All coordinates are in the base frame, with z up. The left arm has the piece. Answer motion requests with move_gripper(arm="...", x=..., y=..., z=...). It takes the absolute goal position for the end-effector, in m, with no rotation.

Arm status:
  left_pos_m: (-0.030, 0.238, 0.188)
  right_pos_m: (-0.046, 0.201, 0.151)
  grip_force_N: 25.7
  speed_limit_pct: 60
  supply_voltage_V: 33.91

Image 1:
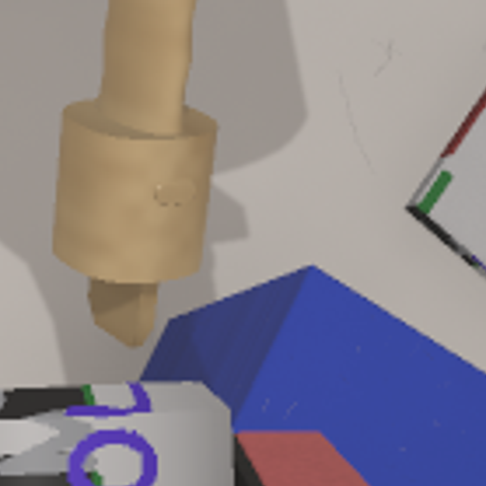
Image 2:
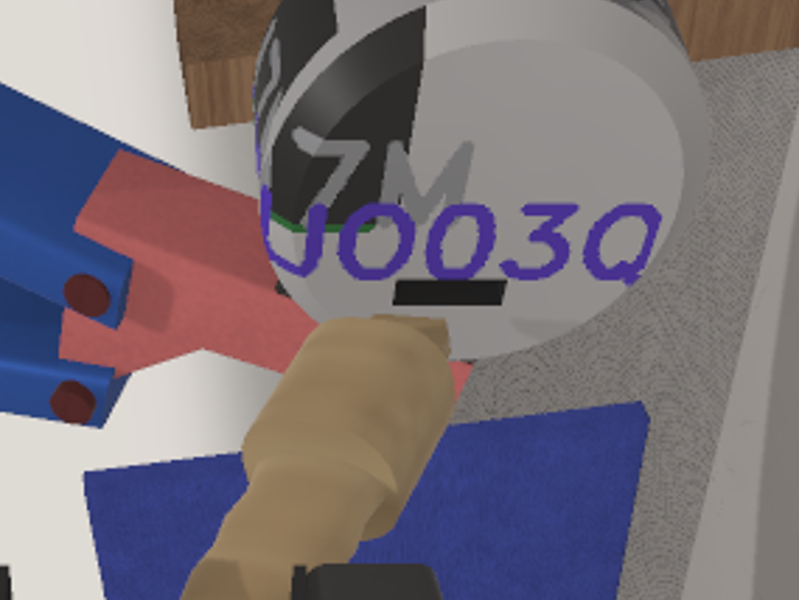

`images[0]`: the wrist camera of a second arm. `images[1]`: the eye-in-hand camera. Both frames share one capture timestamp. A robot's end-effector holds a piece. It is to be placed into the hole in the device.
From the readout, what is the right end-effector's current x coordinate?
-0.046
